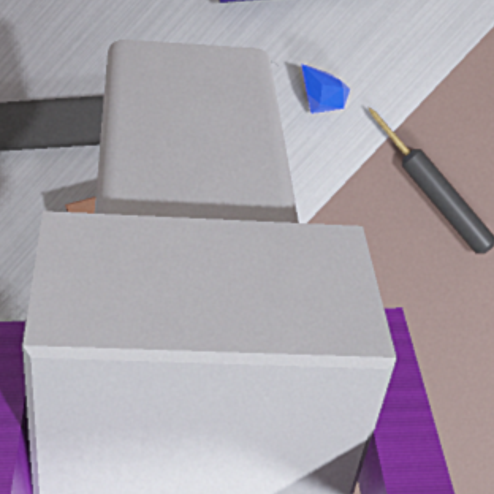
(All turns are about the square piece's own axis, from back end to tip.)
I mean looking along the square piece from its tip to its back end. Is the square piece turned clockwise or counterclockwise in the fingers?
counterclockwise
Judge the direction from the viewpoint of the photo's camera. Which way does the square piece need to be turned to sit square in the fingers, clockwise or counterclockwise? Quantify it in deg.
counterclockwise, 6°
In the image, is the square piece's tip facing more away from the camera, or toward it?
away
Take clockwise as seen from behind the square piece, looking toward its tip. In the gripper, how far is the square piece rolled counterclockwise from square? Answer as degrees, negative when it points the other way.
-6
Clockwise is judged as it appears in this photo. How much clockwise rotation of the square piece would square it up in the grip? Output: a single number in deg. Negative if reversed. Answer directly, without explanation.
-6
